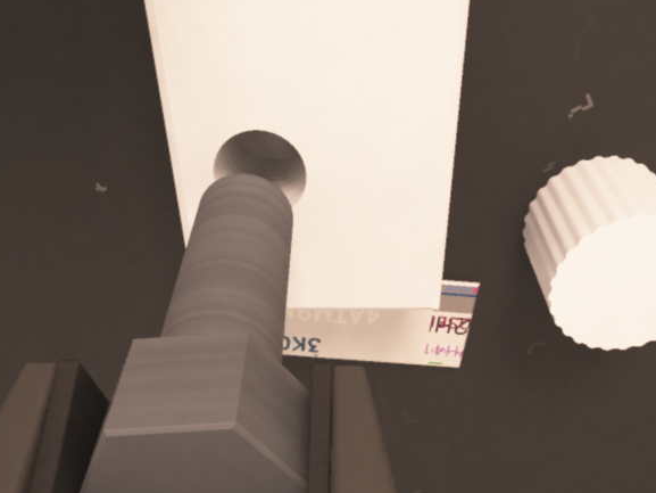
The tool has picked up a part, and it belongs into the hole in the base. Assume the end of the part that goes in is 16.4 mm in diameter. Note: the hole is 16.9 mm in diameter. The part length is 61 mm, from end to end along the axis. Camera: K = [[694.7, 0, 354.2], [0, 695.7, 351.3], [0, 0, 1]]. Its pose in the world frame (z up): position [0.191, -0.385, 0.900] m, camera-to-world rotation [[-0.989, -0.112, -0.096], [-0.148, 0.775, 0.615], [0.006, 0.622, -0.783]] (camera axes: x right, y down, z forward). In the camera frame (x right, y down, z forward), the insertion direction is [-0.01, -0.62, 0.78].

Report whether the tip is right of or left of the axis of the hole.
left
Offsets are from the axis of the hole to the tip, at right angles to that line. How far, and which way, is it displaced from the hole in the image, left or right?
1 mm left
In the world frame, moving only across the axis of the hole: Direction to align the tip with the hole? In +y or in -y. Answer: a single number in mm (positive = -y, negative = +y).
3
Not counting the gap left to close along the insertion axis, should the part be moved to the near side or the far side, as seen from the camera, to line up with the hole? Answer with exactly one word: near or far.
near
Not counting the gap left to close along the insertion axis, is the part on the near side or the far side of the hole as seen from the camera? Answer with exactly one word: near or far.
far
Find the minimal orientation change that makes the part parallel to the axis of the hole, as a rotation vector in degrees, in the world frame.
[3, 1, 0]
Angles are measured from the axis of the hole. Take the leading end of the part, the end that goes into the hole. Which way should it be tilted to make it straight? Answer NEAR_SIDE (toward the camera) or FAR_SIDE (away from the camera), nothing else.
FAR_SIDE
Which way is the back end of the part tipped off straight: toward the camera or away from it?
The back end is tipped away from the camera.
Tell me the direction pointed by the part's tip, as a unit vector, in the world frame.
[0.02, -0.05, -1.00]
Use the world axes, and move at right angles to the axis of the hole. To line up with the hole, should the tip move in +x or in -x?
-x
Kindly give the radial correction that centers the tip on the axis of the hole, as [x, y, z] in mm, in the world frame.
[-1.2, -3.3, 0.0]
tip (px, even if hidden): [246, 212]
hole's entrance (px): [260, 175]
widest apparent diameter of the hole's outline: 95 px
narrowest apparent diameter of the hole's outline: 85 px
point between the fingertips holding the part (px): [209, 392]
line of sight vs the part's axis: 30.8°
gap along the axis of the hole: 8 mm
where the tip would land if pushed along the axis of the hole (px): [252, 191]
